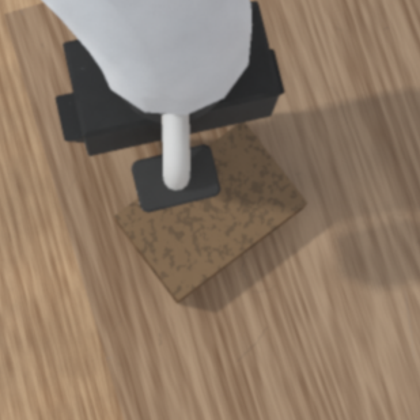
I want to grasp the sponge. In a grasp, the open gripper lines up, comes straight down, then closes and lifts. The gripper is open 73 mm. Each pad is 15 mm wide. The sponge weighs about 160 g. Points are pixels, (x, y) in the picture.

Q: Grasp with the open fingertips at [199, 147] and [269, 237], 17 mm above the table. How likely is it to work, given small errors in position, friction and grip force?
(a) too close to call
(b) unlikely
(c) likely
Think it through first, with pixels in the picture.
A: Way in: clear.
The fingers overlap it by 11 mm from their tips.
Width at the pads: 66 mm
Once gripped, the pads press on it head-on.
Weight: about 160 g
Center of mass: [210, 212], 20 mm horizontally from the middle of where it's gripped
The pads can hold that.
Answer: c
